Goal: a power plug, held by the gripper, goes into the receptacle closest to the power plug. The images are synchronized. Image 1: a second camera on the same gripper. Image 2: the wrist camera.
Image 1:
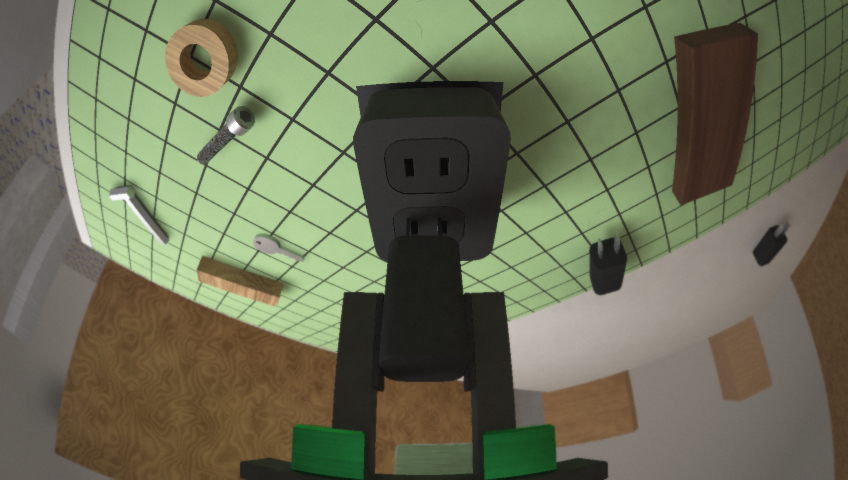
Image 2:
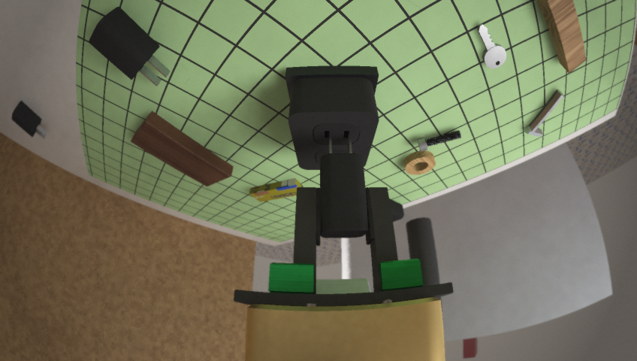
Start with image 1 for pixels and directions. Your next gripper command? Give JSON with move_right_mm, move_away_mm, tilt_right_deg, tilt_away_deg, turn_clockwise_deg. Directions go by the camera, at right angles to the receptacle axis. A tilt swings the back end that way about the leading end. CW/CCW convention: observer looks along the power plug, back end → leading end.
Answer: {"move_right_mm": 2.2, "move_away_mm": 3.5, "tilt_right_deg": 0, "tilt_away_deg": 0, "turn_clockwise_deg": -2}
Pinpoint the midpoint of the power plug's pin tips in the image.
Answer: [424, 222]
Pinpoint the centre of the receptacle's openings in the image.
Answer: [429, 228]
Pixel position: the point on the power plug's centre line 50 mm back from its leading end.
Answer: [424, 331]
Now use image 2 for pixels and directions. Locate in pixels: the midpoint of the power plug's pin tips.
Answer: [339, 137]
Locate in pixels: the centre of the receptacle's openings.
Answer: [336, 134]
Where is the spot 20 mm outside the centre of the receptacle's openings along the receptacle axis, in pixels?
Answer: [337, 161]
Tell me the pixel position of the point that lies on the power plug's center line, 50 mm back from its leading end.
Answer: [342, 211]
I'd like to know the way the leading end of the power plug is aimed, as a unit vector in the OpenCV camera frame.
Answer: [0.00, -0.92, 0.40]
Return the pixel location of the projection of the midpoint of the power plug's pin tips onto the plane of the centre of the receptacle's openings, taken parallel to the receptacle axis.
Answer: [339, 137]
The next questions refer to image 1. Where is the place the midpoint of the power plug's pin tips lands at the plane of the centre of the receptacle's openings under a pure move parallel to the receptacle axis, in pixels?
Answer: [424, 222]
